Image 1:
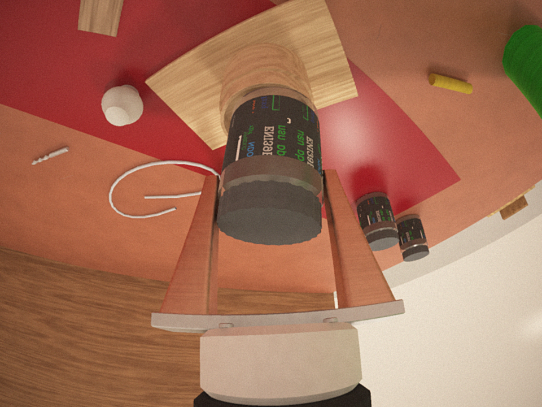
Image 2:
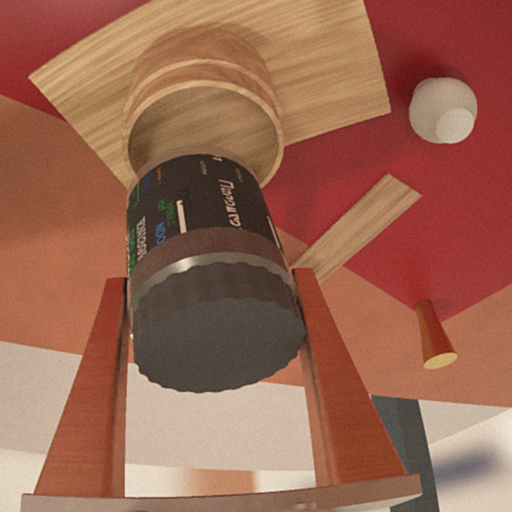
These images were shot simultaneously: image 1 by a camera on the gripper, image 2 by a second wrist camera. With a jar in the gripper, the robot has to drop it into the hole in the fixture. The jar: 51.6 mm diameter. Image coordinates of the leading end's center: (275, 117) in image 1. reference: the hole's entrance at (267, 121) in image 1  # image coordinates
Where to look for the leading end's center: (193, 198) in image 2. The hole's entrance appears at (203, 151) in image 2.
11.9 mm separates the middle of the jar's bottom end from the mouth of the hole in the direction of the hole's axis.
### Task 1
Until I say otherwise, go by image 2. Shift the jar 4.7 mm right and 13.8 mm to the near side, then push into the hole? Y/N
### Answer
No. Swing the jar's tail end 5° left and 5° to the far side, pivoting on its leading end. Then make that move, and slide it straight in.
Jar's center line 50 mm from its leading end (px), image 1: (271, 190)
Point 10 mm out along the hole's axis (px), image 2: (204, 167)
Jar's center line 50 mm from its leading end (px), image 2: (210, 296)
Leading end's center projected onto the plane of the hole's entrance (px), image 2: (192, 179)
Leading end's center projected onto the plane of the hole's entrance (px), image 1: (274, 105)
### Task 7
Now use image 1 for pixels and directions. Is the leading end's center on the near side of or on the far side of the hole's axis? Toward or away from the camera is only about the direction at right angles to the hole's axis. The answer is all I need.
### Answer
Near side
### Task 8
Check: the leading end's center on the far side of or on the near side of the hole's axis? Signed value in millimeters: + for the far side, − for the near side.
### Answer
-13.6
